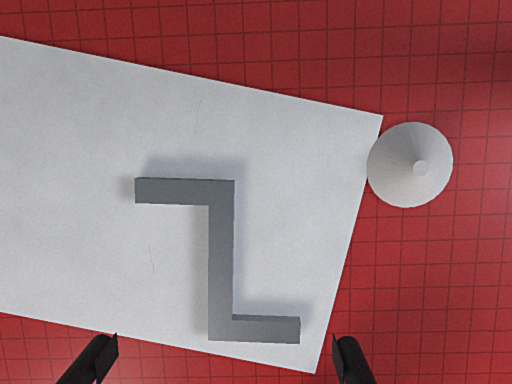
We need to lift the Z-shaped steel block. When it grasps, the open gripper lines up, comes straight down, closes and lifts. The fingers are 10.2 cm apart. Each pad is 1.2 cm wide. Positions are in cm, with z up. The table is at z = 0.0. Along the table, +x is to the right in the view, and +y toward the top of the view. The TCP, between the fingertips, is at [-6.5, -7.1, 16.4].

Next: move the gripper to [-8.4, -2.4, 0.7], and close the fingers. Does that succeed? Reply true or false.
false

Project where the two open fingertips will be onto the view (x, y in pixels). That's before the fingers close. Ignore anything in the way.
[167, 190] and [278, 190]

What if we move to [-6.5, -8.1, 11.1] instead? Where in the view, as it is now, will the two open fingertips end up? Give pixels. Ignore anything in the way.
[154, 307] and [314, 308]

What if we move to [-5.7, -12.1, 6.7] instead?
[185, 325] and [314, 325]
